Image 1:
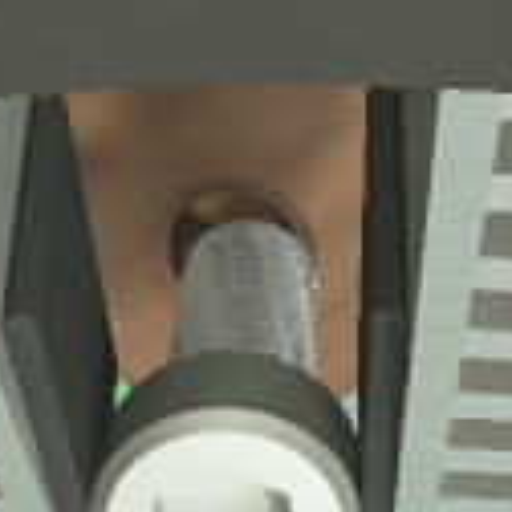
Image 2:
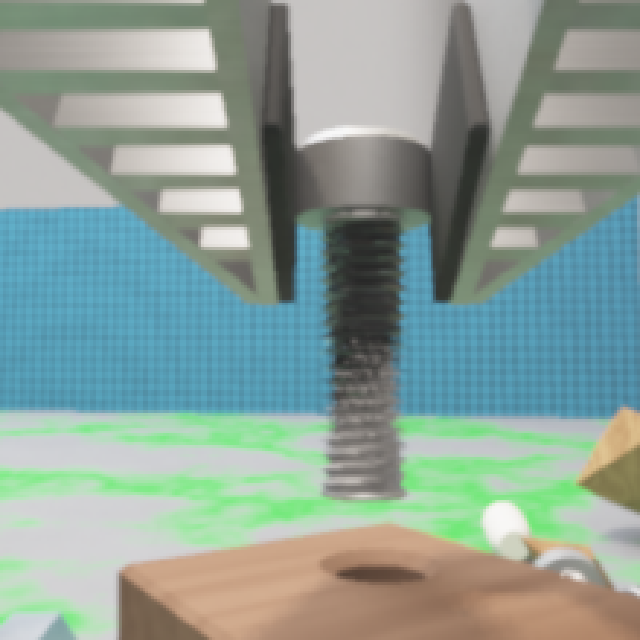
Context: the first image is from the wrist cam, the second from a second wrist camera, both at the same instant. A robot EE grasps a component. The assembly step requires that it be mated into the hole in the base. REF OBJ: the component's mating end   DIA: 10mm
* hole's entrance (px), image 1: [231, 255]
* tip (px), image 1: [250, 273]
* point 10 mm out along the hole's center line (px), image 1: [225, 296]
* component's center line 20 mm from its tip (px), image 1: [239, 383]
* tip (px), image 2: [364, 496]
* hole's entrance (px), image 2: [380, 564]
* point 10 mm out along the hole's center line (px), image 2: [379, 472]
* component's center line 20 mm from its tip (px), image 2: [363, 314]
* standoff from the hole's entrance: 7.6 mm
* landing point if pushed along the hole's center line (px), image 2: [364, 567]
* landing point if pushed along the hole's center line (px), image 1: [254, 243]

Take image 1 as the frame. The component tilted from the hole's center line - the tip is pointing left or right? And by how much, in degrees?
0°

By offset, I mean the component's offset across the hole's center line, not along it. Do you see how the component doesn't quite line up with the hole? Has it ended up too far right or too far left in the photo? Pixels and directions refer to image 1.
It's ended up too far right.

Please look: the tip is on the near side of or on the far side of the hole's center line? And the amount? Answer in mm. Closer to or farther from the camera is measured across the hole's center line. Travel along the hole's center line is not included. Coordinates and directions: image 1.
1.3 mm to the near side

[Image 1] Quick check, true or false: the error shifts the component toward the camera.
True

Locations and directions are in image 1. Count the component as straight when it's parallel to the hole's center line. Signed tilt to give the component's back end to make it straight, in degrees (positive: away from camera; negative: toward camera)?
-3°

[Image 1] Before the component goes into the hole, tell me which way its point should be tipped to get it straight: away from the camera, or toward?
Away

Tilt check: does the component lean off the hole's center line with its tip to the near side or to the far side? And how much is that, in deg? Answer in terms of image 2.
3° to the near side

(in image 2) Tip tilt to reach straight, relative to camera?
3° away from the camera.
